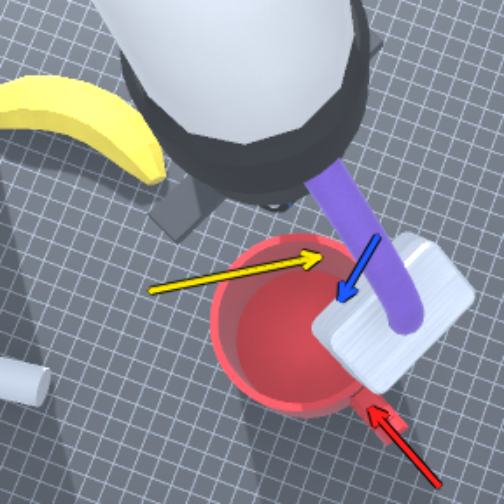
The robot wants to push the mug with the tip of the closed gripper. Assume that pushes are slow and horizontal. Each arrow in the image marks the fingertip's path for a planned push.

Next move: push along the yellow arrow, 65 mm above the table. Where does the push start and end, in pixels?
From [151, 290] to [318, 257]

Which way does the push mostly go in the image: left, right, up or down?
right

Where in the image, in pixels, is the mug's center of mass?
[312, 342]

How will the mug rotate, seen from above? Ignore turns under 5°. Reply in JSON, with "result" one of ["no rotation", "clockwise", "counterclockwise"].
{"result": "clockwise"}
